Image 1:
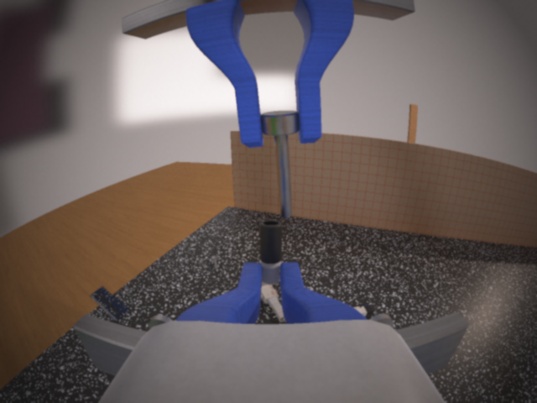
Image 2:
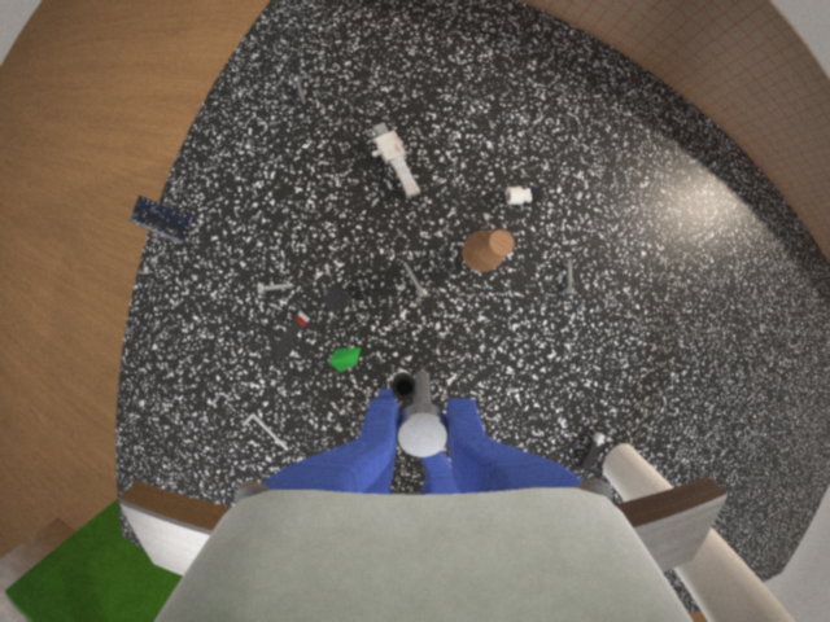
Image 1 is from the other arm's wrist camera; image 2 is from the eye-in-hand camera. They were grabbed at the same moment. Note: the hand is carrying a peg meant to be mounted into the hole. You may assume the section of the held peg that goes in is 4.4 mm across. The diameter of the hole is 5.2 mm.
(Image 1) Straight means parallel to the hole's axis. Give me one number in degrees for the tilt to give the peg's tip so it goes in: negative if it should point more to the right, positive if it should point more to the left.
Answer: +4°

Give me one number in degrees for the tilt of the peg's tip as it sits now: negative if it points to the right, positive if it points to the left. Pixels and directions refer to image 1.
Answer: -4°

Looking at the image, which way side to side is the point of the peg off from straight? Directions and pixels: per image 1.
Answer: Right

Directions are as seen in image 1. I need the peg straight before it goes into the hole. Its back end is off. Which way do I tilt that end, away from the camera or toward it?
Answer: Away from the camera.

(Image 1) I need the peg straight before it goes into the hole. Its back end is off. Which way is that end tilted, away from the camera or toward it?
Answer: Toward the camera.

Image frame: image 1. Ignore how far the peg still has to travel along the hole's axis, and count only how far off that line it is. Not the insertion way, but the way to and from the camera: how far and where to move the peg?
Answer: 3.6 mm closer to the camera

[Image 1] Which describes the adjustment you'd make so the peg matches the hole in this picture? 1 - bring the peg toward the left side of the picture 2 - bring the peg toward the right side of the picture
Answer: 1

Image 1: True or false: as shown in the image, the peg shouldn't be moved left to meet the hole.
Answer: False

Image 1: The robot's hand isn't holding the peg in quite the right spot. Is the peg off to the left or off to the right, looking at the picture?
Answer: It's off to the right.
